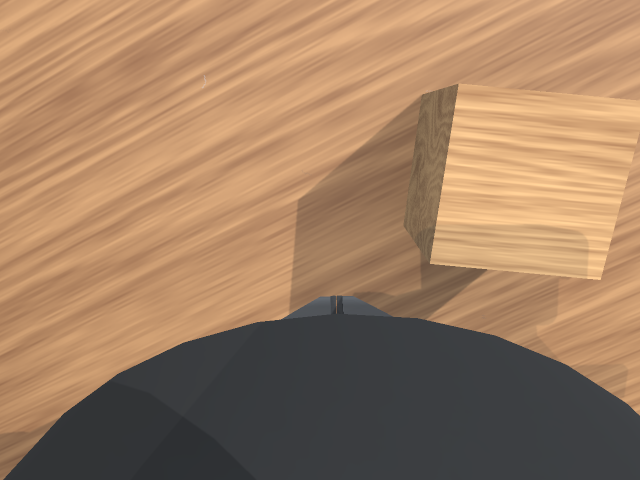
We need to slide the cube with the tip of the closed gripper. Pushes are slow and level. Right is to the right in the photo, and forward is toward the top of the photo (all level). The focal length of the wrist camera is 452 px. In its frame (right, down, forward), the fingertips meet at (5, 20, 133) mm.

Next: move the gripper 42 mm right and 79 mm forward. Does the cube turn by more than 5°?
Yes
